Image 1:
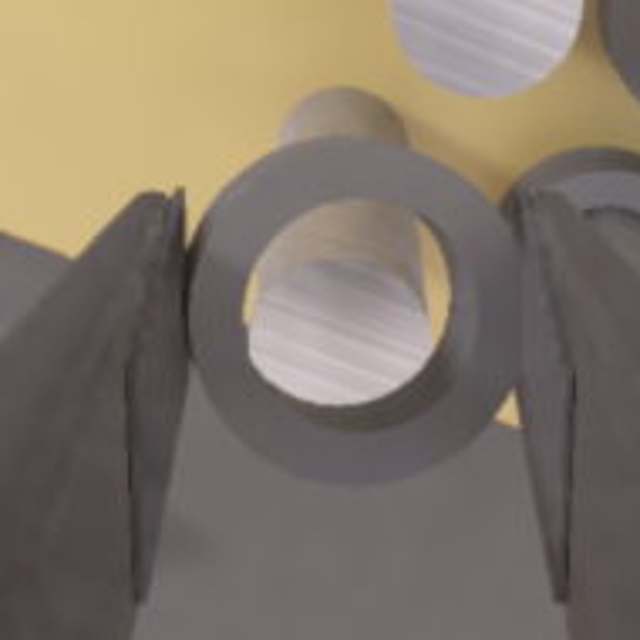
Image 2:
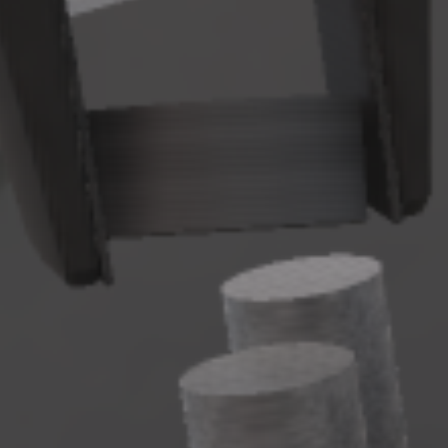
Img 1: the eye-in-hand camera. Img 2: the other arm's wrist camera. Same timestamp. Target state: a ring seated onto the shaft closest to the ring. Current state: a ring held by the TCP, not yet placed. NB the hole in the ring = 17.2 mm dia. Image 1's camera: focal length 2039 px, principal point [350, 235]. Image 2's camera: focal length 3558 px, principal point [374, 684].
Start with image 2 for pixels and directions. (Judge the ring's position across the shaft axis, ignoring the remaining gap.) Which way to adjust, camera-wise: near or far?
Near.
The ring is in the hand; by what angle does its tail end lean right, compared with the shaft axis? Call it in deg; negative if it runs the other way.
5
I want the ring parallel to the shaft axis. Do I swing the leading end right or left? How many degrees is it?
5° right
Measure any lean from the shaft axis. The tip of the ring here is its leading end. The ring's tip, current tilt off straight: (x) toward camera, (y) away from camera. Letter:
x
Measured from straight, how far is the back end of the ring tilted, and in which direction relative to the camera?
13°, away from the camera
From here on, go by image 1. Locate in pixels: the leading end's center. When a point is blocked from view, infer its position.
[341, 296]
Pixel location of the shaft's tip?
[339, 345]
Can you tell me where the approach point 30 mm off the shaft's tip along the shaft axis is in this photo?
[337, 494]
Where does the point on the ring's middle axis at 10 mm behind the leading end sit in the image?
[360, 314]
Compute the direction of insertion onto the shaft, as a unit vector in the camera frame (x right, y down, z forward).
[0.00, -0.30, 0.95]
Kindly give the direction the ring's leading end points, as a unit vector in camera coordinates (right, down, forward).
[-0.14, -0.10, 0.98]
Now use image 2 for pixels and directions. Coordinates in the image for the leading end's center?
[225, 232]
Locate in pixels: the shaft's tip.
[266, 368]
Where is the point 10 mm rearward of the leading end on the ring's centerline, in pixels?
[217, 116]
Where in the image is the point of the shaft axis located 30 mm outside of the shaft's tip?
[212, 25]
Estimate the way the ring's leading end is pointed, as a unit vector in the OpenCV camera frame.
[0.06, 0.99, 0.13]
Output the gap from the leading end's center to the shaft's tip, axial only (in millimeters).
11
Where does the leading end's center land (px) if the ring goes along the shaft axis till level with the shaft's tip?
[244, 349]
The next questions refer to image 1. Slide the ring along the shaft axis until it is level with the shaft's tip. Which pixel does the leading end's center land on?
[341, 254]
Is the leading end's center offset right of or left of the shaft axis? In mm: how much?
0 mm
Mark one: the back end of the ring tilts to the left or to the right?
right
